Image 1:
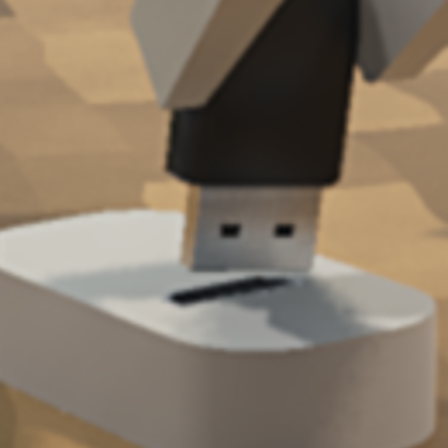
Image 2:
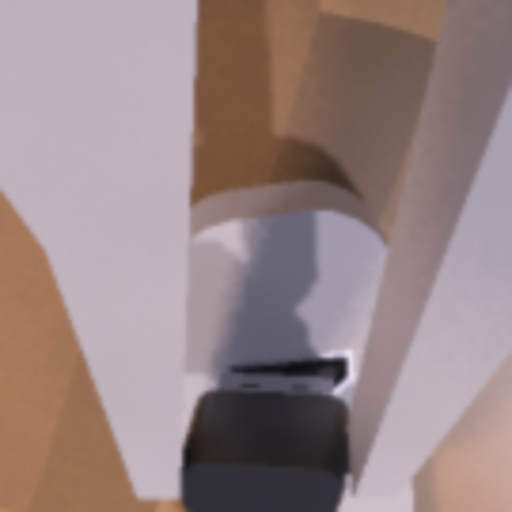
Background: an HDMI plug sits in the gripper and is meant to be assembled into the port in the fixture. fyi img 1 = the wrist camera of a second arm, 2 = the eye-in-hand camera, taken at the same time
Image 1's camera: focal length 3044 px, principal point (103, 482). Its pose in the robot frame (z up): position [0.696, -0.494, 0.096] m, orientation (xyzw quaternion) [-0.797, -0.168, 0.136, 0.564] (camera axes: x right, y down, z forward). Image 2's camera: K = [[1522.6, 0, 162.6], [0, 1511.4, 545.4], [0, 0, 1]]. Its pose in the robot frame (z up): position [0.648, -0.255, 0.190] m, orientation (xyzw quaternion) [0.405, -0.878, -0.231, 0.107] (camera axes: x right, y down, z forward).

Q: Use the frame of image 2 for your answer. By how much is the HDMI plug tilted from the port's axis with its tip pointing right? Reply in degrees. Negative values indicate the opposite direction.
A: 7
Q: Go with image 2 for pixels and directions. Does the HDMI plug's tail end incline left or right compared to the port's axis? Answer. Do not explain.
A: left
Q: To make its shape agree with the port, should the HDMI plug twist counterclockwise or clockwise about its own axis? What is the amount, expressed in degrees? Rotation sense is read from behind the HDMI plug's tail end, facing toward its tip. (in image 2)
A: 8 degrees counterclockwise
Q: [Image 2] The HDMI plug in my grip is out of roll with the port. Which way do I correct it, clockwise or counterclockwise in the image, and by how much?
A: Counterclockwise, by 8°.
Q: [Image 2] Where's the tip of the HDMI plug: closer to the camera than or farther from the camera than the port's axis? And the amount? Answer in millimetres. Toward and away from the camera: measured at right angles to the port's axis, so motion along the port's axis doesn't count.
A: 0.3 mm farther
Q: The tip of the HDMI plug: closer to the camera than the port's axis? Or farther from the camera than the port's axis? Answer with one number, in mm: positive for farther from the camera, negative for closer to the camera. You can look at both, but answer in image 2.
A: 0.3
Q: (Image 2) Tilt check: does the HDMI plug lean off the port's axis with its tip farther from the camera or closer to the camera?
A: farther
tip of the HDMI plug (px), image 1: (242, 265)
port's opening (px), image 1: (227, 289)
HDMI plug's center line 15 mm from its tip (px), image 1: (259, 121)
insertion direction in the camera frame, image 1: [0.03, 0.94, 0.33]
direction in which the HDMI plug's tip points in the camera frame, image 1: [-0.10, 0.95, 0.31]
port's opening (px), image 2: (292, 379)
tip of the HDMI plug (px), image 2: (276, 391)
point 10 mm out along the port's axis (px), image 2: (298, 412)
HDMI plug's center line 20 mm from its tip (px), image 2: (265, 455)
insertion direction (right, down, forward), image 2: [0.00, -0.49, 0.87]
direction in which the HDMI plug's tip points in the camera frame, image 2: [0.13, -0.46, 0.88]
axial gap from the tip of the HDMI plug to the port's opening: 2.0 mm
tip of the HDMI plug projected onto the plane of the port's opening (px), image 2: (275, 384)
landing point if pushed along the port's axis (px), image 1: (242, 285)
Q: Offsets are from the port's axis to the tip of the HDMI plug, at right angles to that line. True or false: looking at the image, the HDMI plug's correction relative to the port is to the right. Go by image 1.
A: False
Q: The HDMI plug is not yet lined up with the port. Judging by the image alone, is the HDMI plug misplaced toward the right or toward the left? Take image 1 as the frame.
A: Toward the right
